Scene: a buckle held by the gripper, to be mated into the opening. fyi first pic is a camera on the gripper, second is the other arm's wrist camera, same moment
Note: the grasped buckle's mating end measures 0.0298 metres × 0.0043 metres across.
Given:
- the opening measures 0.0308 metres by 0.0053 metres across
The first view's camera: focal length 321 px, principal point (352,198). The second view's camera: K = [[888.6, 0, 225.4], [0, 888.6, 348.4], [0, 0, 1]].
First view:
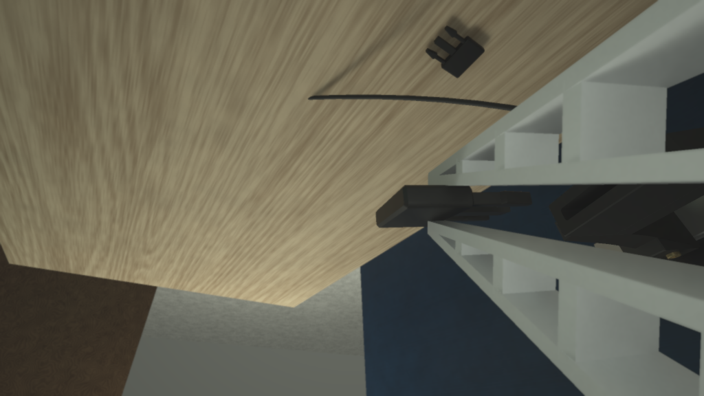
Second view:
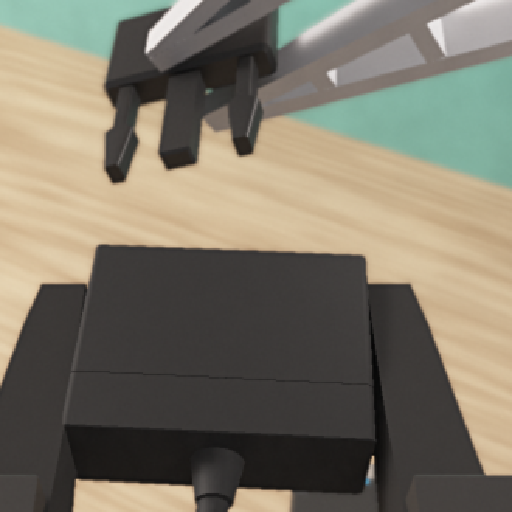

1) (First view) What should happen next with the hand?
Roll the buckle 18° counterclockwise, as seen from its rear end. Move the buckle 5 mm up in the image and 10 mm towards the camera. Then slide it straight in.
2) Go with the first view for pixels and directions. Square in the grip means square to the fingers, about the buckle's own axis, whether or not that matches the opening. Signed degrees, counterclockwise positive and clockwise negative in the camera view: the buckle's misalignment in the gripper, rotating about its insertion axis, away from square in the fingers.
18°
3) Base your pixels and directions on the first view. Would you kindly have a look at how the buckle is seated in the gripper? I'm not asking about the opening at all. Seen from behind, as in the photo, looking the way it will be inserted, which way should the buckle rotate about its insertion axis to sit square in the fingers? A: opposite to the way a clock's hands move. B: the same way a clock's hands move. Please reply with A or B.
B
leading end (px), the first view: (505,207)
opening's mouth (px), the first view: (593,193)
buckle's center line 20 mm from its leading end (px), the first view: (455,208)
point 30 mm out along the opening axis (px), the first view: (518,193)
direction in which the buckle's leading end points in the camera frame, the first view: [0.98, -0.01, 0.19]
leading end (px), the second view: (177,160)
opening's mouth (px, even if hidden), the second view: (230,280)
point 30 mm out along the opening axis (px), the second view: (239,151)
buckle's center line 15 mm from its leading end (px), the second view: (184,106)
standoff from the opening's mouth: 28 mm
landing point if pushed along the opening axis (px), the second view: (161,281)
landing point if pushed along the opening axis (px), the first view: (570,206)
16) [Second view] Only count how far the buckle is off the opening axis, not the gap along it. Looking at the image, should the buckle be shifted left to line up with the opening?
No
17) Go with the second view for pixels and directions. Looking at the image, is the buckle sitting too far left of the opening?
Yes
